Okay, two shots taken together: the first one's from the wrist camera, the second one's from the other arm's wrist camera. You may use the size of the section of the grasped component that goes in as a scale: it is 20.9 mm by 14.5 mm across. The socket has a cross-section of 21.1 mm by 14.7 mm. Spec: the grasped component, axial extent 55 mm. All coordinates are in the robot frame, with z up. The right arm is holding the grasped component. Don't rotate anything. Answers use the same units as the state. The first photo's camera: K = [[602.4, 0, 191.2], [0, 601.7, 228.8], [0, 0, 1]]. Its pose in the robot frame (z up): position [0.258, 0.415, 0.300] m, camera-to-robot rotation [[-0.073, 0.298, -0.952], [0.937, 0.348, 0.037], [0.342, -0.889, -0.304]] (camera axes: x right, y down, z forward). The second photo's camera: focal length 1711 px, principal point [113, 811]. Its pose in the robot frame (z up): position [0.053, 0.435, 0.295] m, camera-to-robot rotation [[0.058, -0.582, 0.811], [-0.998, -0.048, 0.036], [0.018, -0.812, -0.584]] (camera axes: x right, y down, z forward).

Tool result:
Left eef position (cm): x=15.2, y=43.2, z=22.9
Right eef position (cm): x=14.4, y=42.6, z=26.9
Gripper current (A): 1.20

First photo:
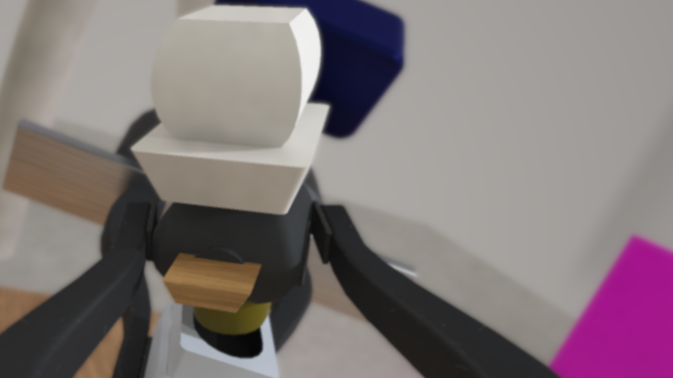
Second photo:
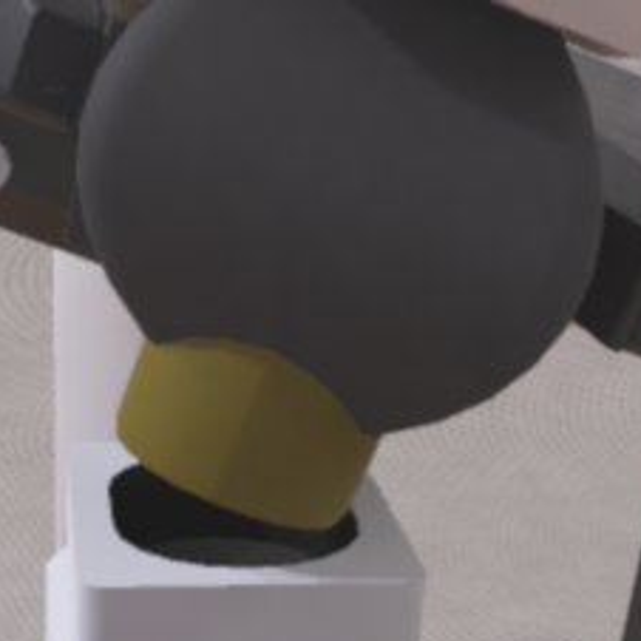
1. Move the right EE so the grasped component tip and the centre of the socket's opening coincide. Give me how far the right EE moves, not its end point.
x=0.1, y=0.0, z=-0.3
